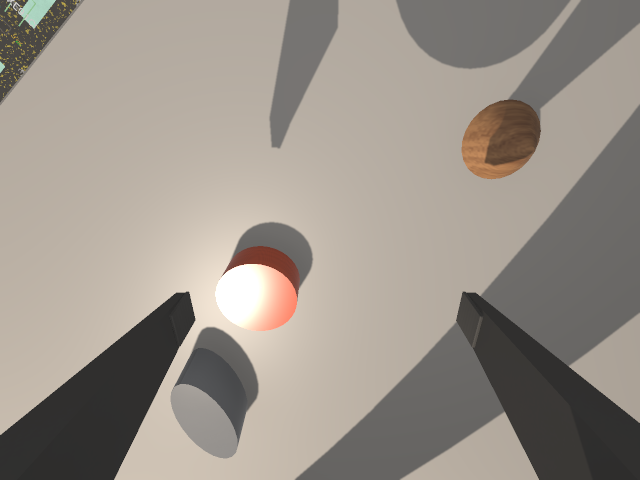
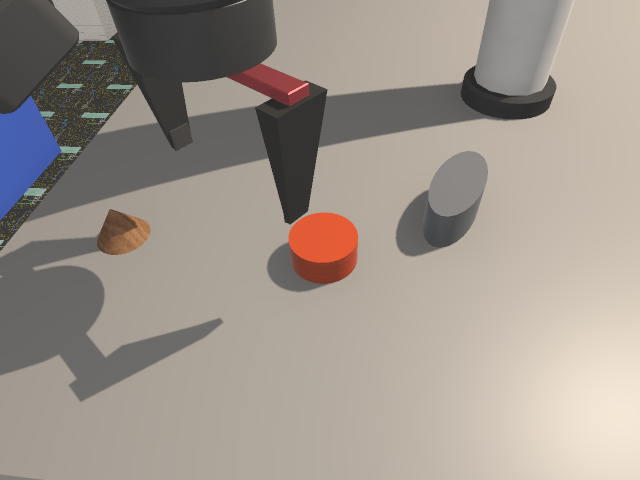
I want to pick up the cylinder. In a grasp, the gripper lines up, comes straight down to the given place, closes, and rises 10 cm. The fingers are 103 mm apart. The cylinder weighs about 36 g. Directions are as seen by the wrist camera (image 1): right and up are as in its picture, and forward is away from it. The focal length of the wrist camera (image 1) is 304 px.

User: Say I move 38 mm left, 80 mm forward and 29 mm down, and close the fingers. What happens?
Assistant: It slips out as the fingers close.

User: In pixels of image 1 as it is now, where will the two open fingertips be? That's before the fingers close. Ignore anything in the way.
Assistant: (185, 324) and (344, 324)

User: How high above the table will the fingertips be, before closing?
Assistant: 14 mm
